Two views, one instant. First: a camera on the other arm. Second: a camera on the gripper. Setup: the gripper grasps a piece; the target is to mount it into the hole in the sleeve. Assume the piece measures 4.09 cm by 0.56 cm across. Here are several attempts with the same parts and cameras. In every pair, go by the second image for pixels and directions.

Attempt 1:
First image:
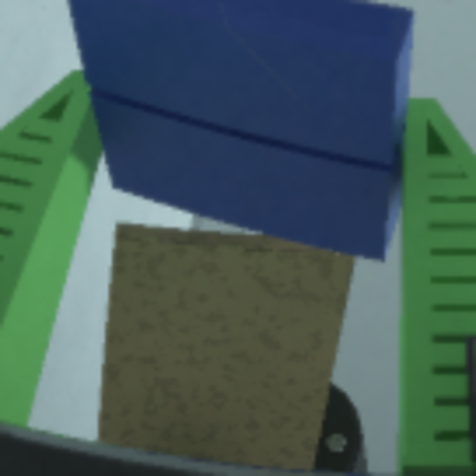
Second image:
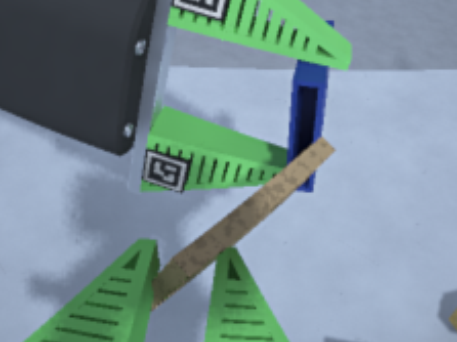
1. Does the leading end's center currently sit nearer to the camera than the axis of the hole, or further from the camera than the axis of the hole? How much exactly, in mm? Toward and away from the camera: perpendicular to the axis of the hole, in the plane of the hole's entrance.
further, 3.7 mm
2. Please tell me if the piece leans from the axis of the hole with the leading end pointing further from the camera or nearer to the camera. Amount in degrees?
nearer, 4.0 deg
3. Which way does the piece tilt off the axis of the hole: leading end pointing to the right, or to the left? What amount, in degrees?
right, 28.5 deg
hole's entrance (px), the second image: (303,140)

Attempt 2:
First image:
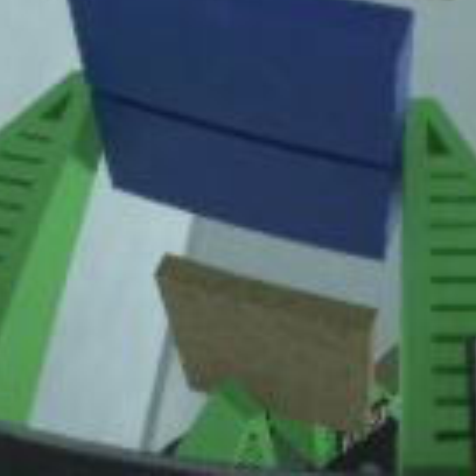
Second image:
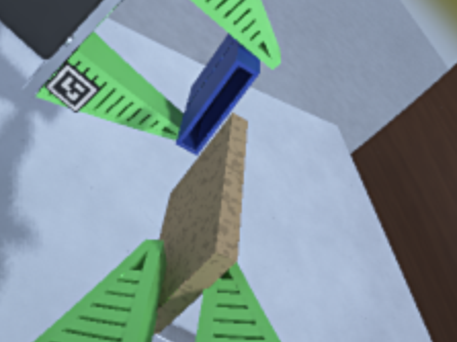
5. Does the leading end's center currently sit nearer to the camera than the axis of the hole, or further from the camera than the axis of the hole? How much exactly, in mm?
0.0 mm
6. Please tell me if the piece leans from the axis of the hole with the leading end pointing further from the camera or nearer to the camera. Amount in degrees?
further, 0.1 deg
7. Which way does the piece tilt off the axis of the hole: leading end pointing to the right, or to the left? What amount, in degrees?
left, 0.1 deg
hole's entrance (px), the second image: (215,110)

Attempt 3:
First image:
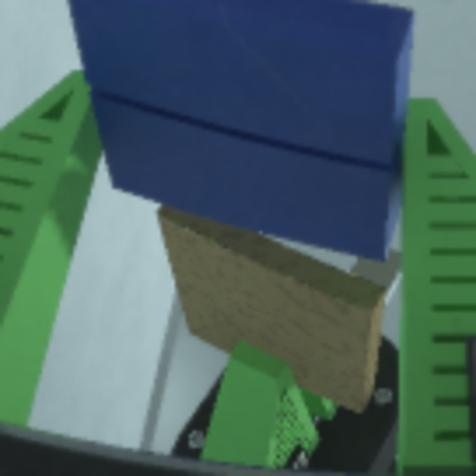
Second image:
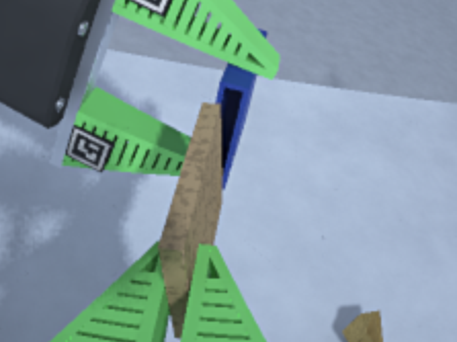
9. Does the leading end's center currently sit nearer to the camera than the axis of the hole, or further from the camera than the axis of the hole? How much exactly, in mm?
nearer, 1.9 mm
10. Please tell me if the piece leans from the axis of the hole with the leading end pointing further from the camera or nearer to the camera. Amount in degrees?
nearer, 1.7 deg
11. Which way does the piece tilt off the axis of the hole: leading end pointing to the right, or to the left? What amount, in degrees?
left, 4.1 deg
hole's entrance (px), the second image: (222,139)

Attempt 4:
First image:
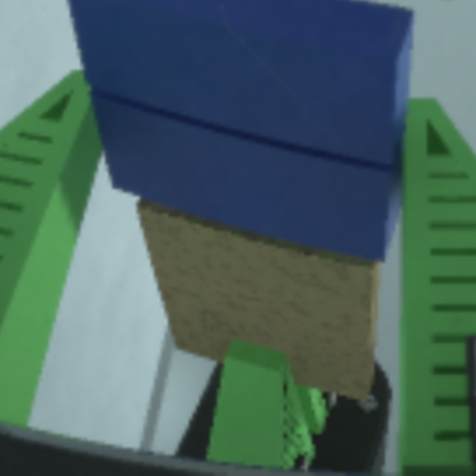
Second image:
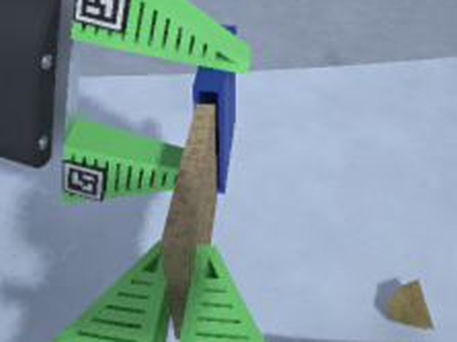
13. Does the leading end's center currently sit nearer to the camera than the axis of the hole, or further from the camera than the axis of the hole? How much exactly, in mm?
0.0 mm
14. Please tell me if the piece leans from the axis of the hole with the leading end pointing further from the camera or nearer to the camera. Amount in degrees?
0.0 deg
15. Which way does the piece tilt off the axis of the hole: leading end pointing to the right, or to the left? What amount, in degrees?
0.0 deg
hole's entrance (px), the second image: (209,144)
